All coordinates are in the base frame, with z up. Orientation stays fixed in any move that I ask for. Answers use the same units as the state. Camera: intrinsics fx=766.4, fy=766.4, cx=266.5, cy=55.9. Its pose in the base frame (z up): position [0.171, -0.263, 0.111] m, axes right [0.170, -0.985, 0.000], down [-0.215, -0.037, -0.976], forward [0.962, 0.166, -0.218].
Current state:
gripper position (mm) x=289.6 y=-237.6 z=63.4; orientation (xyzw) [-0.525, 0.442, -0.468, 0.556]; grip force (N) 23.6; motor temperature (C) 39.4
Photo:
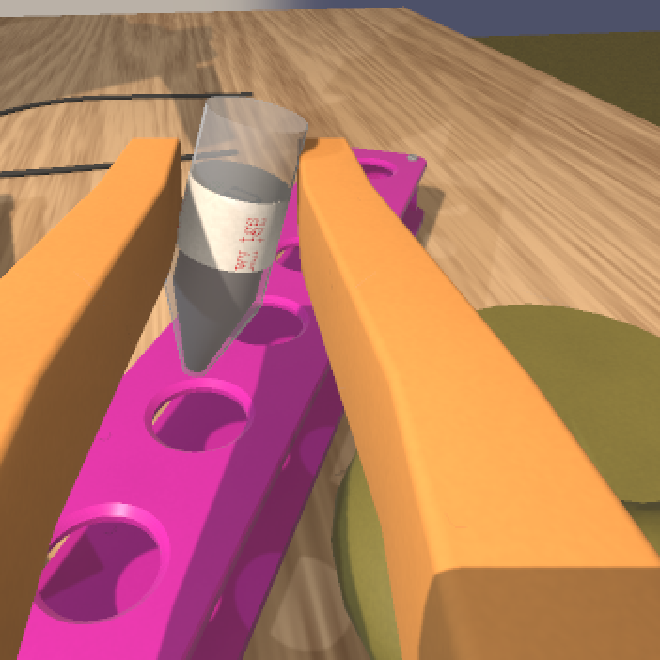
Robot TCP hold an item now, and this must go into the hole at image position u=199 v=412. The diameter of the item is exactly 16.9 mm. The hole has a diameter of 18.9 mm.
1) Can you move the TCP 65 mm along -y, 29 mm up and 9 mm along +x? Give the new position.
x=298.6 y=-302.6 z=92.4
